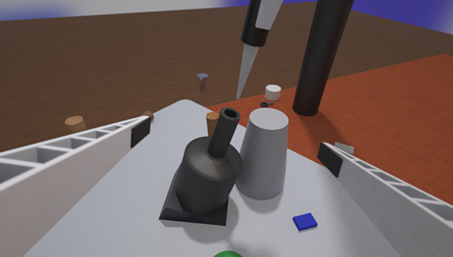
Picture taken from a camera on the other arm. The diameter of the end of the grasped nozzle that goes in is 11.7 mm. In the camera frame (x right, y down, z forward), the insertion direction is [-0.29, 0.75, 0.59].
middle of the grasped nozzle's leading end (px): [237, 98]
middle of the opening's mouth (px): [230, 113]
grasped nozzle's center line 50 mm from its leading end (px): [252, 40]
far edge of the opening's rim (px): [232, 110]
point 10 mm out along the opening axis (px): [234, 104]
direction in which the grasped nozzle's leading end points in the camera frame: [-0.20, 0.79, 0.58]
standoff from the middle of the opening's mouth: 16.5 mm
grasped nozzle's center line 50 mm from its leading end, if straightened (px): [258, 43]
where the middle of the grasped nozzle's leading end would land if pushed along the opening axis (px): [231, 113]
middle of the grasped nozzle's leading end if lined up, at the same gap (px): [236, 98]
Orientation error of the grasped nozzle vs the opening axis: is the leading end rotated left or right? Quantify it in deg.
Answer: right, 5°
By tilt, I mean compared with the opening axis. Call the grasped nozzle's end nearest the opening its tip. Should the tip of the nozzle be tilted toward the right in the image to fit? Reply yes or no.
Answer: no
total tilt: 5°
